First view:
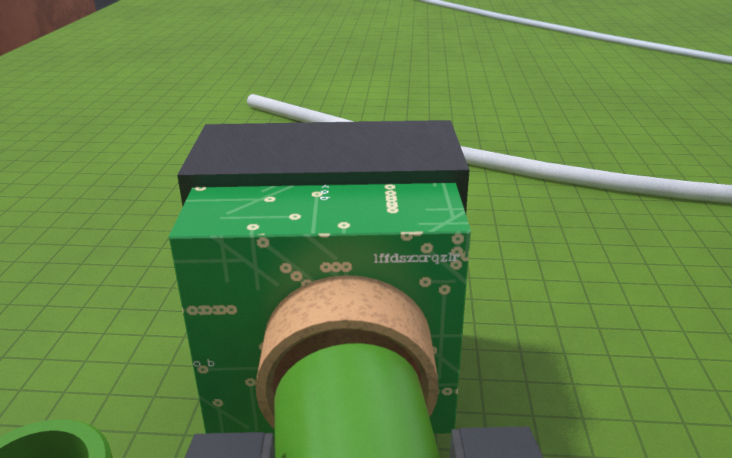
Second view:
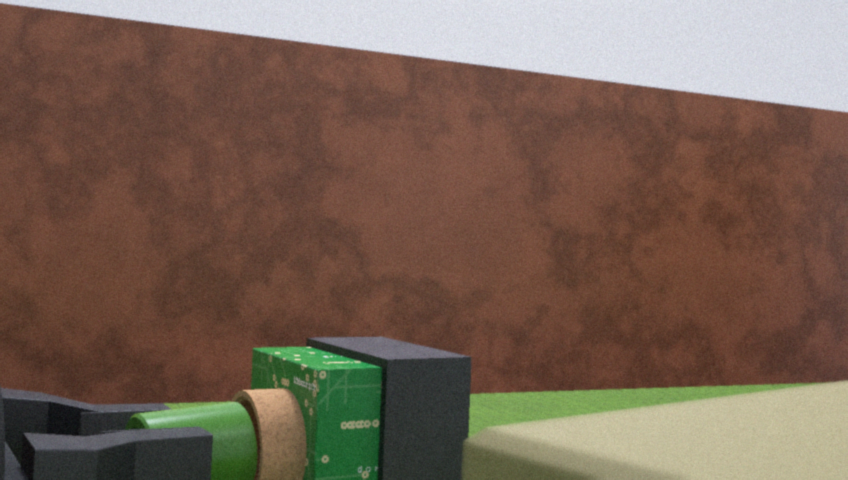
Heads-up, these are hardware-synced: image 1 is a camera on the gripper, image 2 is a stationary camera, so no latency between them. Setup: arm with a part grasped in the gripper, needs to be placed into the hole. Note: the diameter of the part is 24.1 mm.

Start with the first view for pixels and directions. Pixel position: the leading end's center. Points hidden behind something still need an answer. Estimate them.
(348, 398)

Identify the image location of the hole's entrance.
(347, 392)

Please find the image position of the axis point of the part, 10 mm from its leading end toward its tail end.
(355, 448)

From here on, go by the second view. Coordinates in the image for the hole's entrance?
(242, 446)

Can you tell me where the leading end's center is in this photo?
(237, 446)

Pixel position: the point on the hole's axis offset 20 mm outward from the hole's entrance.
(169, 451)

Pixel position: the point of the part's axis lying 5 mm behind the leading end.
(220, 449)

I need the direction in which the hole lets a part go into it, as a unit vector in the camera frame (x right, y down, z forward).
[0.87, 0.04, 0.50]

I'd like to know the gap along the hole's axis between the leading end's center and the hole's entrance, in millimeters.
1.6 mm

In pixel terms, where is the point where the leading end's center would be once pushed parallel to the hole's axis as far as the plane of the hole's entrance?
(242, 446)

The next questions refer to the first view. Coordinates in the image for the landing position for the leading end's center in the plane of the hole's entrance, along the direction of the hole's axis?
(348, 392)

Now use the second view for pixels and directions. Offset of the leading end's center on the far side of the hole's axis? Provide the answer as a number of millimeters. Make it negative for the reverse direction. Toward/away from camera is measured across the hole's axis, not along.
-0.2

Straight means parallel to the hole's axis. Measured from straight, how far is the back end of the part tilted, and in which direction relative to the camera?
5°, toward the camera

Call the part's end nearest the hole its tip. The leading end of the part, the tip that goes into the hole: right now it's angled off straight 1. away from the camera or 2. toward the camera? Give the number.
1

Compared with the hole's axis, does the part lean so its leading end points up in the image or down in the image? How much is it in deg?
up, 4 deg

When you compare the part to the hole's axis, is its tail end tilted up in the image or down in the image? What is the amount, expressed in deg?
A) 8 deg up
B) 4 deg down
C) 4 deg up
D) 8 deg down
B

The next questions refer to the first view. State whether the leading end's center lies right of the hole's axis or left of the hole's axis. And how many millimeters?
right, 0.2 mm

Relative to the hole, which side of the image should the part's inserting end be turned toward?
Right

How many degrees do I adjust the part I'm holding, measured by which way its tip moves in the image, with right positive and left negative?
6°
